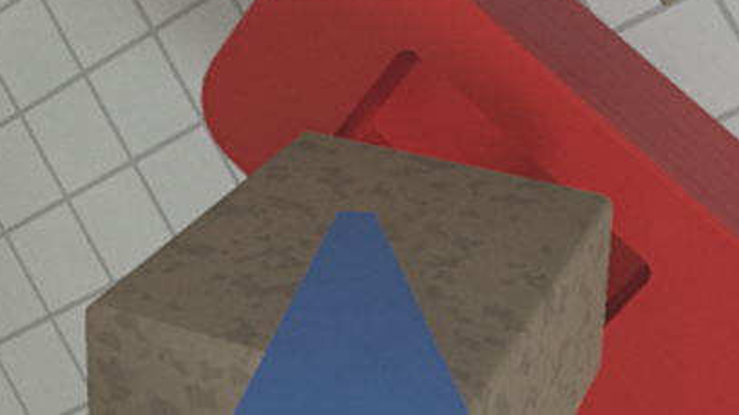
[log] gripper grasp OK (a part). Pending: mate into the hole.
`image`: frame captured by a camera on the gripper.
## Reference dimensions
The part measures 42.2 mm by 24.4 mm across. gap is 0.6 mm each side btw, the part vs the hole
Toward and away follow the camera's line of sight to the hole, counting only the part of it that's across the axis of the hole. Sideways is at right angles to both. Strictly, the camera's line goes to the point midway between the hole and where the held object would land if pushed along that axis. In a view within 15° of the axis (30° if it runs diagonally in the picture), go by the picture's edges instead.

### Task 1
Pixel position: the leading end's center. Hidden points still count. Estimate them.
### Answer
[446, 247]
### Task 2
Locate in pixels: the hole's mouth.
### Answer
[472, 218]
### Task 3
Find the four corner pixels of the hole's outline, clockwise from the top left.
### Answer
[405, 42], [658, 272], [539, 392], [306, 169]
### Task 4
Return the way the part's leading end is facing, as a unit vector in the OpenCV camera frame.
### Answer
[0.43, -0.24, 0.87]
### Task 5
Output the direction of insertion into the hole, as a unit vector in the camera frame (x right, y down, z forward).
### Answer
[0.44, -0.19, 0.88]
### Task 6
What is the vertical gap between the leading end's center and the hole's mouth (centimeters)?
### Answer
0.89 cm
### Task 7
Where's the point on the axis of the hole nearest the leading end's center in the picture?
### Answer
[447, 244]
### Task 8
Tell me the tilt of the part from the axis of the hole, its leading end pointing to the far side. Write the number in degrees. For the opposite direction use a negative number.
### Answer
-1
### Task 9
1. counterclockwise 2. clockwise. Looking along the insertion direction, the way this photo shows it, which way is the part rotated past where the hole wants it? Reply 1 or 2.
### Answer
1
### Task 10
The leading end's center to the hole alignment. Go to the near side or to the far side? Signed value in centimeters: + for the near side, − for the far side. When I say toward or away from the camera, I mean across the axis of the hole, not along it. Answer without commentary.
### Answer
0.04
